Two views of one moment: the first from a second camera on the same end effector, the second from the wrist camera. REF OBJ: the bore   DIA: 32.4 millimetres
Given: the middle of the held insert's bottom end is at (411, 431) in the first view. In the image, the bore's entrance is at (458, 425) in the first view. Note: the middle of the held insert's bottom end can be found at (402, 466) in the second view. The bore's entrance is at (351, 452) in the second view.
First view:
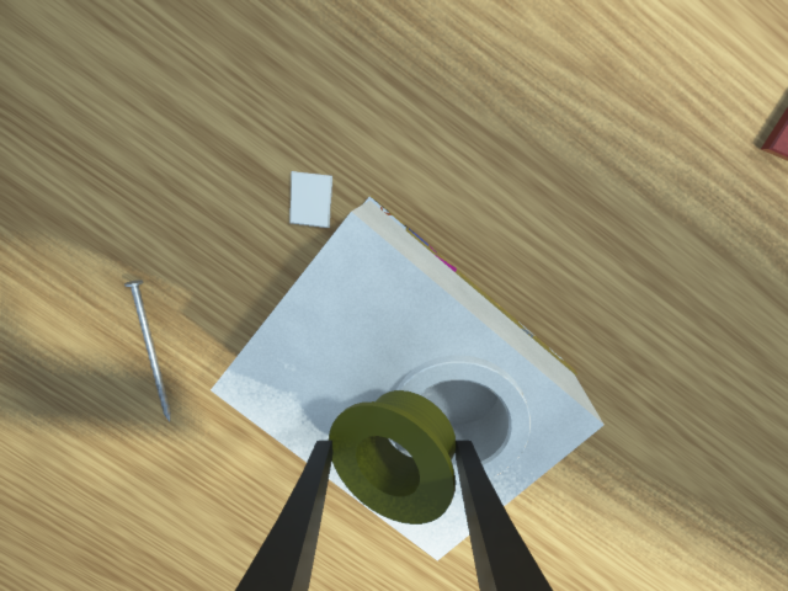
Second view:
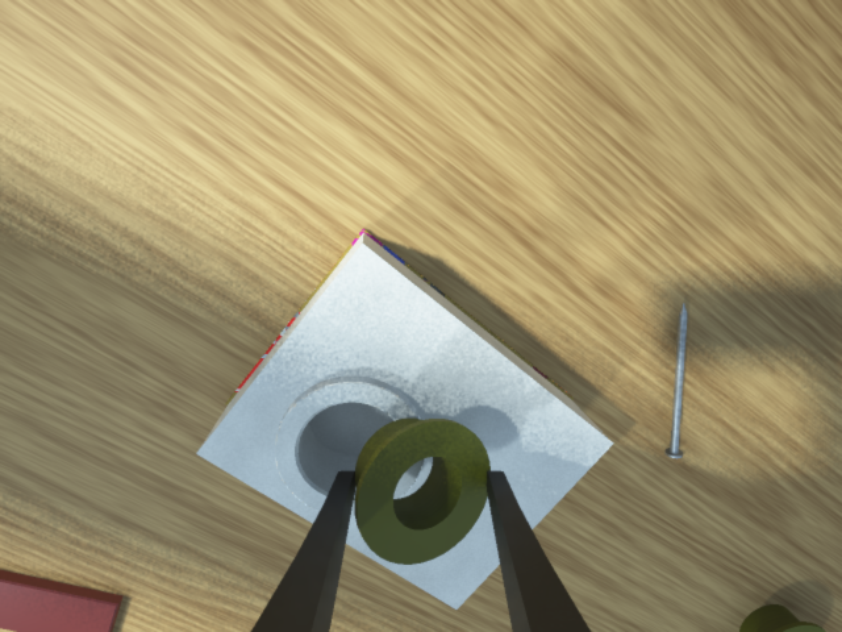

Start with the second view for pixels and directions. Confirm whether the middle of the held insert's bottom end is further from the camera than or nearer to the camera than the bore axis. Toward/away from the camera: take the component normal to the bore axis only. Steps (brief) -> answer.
The second view: leading end at (402, 466), bore at (351, 452)
The first view: leading end at (411, 431), bore at (458, 425)
Let g be the gap along the axis, d the offset away from the second view's camera, and s the offset to the right in the second view
s ≈ 15.1 mm
In the second view it looks 3.6 mm out along the axis: 0.51 g + 0.86 d - 0.08 s = 3.6
In the first view it looks 1.6 mm out along the axis: 0.55 g - 0.83 d - 0.07 s = 1.6
Solving: g = 7.0 mm, d = 1.4 mm
So: Further
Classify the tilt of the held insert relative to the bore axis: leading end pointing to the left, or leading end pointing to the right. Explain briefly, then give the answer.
Leading end at (402, 466)
10 mm back along its center line: (417, 481)
If it were straight, that would be at (404, 486)
The difference has a component of 12.5 px to the right
At about 3.58 px/mm, that's 12.5 / 3.58 = 3.5 mm
Its back end leans asin(3.5 / 10) = 20° that way, so its leading end points to the left
So: Left
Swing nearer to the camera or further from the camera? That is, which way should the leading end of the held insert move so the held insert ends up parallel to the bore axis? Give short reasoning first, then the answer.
Leading end at (402, 466)
10 mm back along its center line: (417, 481)
If it were straight, that would be at (404, 486)
The difference has a component of 2.4 px nearer to the camera
At about 3.15 px/mm, that's 2.4 / 3.15 = 0.8 mm
Its back end leans asin(0.8 / 10) = 5° that way, so its leading end points further from the camera
So: Nearer
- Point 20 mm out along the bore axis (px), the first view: (460, 465)
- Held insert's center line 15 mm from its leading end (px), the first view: (390, 462)
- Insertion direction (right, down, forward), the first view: [0.11, -0.30, 0.95]
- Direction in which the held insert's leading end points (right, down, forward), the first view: [0.45, -0.34, 0.83]
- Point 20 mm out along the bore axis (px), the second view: (349, 491)
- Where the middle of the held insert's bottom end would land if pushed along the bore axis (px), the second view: (400, 453)
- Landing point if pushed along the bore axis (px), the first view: (413, 419)
